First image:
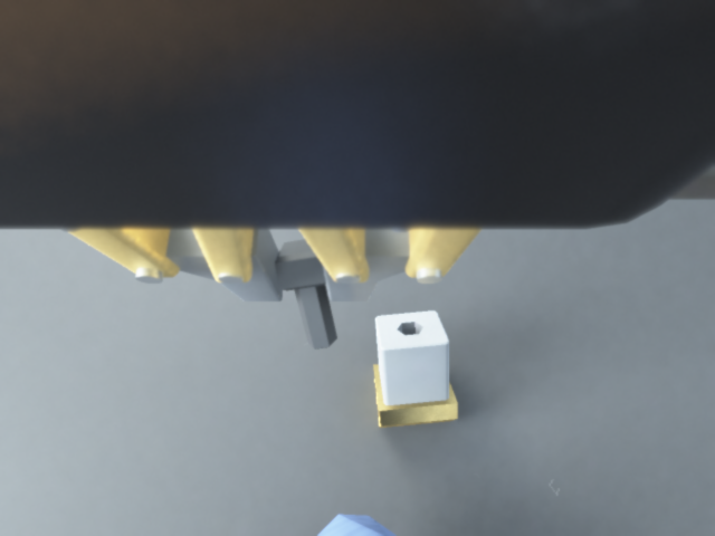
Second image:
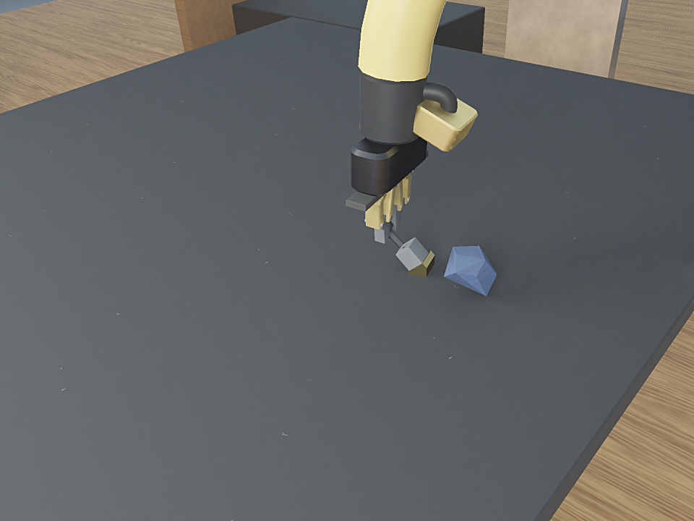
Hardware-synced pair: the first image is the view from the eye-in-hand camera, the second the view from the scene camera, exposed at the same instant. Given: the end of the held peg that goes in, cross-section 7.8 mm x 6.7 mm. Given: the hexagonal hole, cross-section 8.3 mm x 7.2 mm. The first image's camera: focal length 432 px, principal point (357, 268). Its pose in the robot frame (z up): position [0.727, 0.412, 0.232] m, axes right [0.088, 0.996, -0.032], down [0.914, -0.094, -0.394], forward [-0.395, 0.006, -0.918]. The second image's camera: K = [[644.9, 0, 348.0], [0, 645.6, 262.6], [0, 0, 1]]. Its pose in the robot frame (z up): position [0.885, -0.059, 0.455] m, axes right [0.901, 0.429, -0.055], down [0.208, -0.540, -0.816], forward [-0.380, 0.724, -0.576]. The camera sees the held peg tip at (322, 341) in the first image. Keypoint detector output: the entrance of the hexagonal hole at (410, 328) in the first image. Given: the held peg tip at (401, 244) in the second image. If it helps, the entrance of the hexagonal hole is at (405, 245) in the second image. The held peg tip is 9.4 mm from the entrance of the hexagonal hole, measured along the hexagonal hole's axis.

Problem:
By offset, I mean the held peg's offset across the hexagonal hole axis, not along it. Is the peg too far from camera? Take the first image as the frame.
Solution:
No
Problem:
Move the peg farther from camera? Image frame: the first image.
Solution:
Yes
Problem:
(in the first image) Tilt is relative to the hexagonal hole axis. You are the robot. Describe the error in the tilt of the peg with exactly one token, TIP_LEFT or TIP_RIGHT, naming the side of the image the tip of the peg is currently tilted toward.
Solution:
TIP_RIGHT
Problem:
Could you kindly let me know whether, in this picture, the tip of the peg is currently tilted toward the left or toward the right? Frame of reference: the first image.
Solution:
The tip is tilted toward the right.
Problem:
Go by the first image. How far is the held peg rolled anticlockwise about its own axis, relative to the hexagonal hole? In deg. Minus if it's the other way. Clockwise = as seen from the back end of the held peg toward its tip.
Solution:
-2
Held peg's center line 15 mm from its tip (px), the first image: (310, 290)
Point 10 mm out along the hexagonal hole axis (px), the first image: (409, 299)
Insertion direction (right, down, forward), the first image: [0.08, 0.91, 0.41]
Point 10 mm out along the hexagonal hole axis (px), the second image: (398, 238)
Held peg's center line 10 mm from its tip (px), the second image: (394, 237)
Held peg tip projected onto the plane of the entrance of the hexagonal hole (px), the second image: (408, 252)
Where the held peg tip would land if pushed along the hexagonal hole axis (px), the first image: (327, 371)
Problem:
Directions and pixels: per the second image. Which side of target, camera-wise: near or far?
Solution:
Near.
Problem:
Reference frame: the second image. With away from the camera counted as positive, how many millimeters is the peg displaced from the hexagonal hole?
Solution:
-30 mm
